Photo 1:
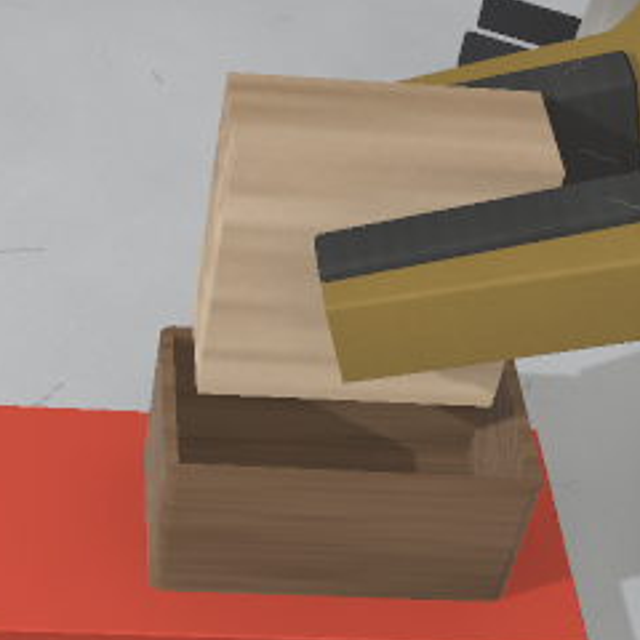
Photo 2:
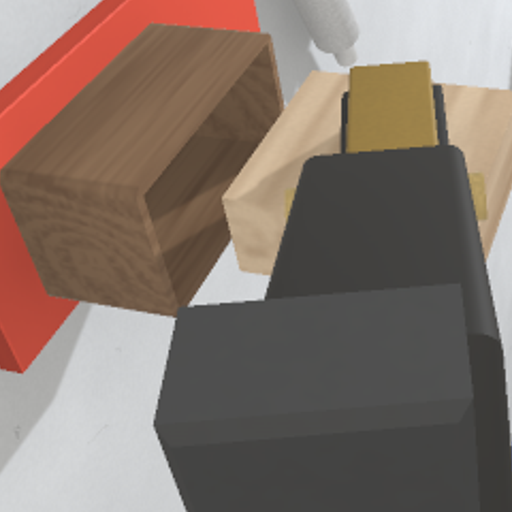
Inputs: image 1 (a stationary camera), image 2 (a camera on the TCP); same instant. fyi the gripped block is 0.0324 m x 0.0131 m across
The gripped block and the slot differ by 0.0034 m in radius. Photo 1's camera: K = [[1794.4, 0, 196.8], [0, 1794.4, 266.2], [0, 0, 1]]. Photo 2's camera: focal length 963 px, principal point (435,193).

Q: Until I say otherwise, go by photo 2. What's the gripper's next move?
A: It's lined up and straight, so guide it straight in.
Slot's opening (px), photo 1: (346,404)
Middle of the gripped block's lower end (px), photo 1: (339,357)
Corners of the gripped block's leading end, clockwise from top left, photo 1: (192,309), (472,323), (491,406), (197,393)
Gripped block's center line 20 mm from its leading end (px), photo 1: (370,221)
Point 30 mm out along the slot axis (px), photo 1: (394,205)
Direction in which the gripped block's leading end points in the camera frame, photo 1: [-0.11, 0.74, 0.67]
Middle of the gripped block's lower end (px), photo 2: (278,165)
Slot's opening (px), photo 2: (225,167)
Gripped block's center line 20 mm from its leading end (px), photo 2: (407,181)
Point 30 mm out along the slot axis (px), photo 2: (419,192)
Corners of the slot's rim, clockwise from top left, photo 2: (267,42), (287,146), (179,307), (143,195)
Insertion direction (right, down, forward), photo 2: [-0.96, -0.12, 0.25]
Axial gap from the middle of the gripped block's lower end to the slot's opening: 7.5 mm
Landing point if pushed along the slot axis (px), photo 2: (232,159)
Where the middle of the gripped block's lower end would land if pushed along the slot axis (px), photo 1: (328,403)
